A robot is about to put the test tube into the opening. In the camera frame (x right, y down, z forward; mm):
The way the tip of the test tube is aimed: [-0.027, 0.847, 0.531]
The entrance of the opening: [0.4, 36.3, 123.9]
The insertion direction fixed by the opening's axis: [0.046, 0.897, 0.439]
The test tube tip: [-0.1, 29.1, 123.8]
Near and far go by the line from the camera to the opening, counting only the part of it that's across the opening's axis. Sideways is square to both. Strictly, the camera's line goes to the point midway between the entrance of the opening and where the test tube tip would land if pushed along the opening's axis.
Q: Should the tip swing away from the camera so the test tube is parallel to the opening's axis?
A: no
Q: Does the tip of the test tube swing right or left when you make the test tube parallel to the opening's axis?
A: right
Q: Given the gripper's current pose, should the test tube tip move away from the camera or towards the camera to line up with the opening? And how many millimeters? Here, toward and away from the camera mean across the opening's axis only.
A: towards, 3 mm
